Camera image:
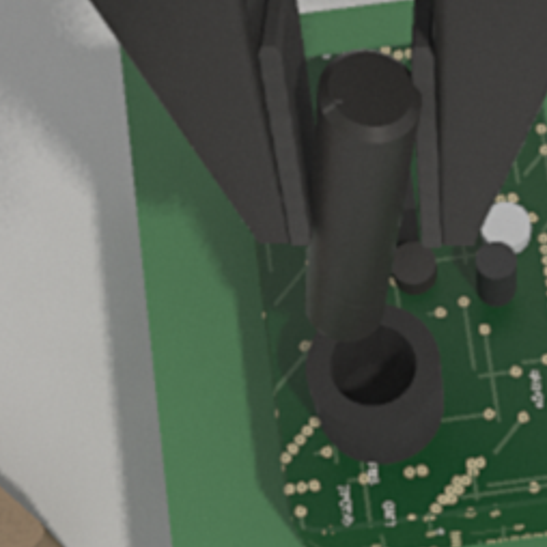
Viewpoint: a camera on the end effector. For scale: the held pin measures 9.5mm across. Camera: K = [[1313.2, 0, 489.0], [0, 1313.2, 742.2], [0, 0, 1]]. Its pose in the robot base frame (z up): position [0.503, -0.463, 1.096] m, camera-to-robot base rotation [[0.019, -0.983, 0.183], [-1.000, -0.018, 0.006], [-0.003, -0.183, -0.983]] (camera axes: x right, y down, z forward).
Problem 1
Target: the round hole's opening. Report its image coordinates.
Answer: (373, 365)
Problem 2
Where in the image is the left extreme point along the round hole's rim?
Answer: (330, 373)
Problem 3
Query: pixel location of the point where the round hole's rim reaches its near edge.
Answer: (381, 405)
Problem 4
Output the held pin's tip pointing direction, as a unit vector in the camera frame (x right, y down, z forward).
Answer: [-0.17, 0.18, 0.97]
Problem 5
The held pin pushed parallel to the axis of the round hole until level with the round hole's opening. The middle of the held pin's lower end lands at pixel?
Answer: (352, 344)
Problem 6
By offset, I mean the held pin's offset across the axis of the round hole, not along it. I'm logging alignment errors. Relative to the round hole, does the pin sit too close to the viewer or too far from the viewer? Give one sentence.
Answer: It sits too far from the viewer.
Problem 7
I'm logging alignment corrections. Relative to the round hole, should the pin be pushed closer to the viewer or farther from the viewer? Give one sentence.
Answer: It should be pushed closer to the viewer.
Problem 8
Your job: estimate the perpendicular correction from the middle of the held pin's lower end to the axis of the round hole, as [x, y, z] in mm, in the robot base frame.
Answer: [-2.7, -2.7, 0.0]
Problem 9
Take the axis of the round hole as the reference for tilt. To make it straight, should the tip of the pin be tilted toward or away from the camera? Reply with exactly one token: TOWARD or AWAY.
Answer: TOWARD
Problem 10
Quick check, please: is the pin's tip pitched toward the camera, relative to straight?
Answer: No
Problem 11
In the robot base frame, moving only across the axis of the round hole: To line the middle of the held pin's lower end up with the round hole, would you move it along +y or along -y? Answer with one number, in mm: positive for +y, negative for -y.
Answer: -2.7
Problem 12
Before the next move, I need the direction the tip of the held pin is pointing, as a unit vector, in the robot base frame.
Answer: [0.00, 0.17, -0.99]
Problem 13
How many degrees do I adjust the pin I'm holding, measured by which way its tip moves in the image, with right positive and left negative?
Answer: 10°
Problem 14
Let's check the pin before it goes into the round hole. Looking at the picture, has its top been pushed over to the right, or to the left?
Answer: Right
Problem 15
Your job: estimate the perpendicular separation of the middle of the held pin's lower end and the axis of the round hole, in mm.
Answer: 3.9
